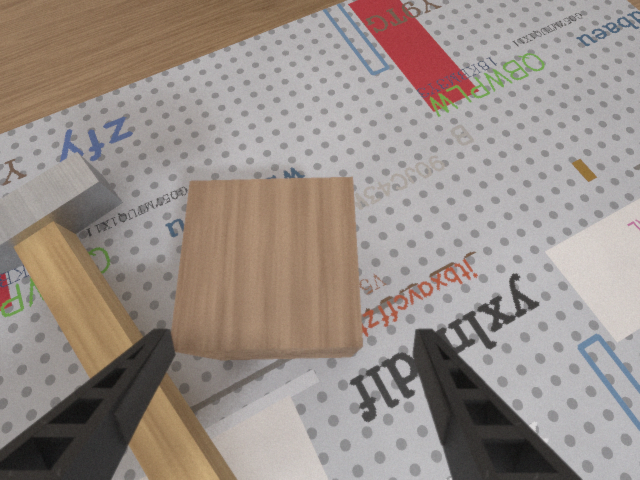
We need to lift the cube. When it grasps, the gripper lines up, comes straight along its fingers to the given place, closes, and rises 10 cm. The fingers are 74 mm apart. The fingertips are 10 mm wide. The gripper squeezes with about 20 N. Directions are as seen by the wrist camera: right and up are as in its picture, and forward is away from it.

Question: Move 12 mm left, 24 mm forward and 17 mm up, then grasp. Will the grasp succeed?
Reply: Yes.

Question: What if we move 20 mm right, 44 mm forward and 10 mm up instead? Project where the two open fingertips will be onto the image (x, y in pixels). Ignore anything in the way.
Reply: [260, 290] and [433, 290]

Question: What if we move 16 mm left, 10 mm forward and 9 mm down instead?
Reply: [138, 359] and [358, 359]

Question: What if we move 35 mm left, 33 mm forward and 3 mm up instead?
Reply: [118, 312] and [304, 312]

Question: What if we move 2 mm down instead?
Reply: [172, 349] and [412, 349]

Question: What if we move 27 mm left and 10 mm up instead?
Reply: [85, 308] and [324, 307]

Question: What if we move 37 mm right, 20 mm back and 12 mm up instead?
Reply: [288, 315] and [581, 315]

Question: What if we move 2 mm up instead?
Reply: [173, 335] and [413, 335]

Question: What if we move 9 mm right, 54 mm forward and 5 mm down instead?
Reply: [239, 320] and [401, 320]
